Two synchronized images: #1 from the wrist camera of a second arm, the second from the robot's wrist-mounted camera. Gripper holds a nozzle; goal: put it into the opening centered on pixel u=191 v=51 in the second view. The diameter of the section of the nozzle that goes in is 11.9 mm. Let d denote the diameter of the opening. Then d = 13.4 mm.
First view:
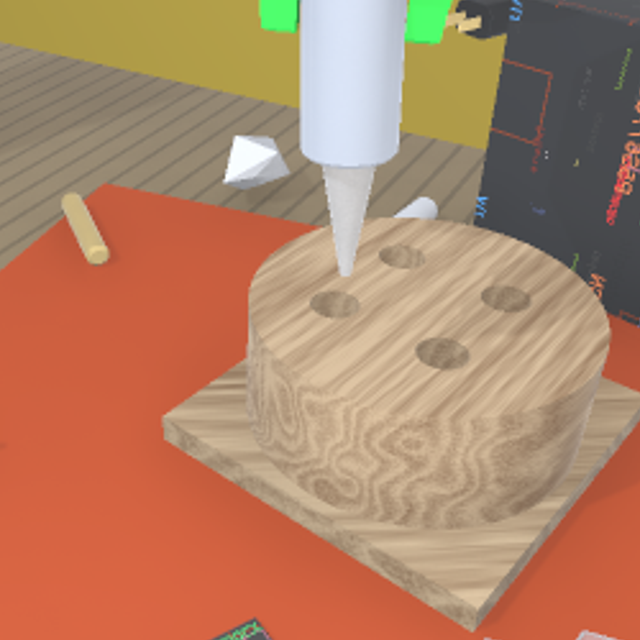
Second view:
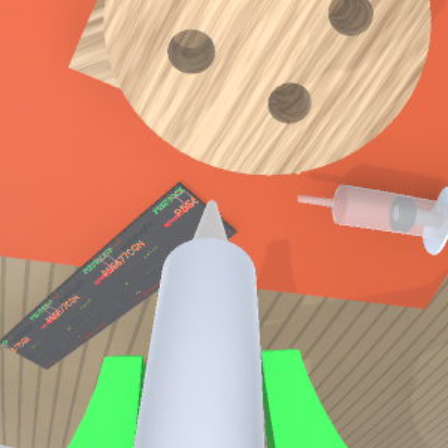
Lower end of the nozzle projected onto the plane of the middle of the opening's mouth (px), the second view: [208, 150]
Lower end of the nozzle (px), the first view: [345, 273]
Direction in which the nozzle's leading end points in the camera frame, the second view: [0.10, -0.63, 0.77]
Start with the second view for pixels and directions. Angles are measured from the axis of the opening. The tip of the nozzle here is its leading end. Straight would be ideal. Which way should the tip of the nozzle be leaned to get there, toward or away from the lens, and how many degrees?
Toward the lens, 3°
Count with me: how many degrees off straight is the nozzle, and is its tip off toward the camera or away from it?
3 degrees, away from the camera.
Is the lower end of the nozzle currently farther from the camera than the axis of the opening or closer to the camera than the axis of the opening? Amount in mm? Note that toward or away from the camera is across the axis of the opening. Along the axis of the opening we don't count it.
32.3 mm farther
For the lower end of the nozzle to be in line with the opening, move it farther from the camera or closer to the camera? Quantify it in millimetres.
32.3 mm closer
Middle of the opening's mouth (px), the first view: [334, 304]
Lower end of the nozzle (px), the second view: [211, 204]
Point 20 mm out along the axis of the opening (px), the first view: [340, 239]
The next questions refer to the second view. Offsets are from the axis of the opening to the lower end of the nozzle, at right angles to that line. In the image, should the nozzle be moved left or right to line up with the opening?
Left
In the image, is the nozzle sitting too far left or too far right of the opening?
Right
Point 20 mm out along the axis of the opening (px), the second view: [191, 74]
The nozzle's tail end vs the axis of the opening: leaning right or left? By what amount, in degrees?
3° left
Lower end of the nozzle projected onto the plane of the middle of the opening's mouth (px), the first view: [336, 379]
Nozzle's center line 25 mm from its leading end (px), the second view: [209, 263]
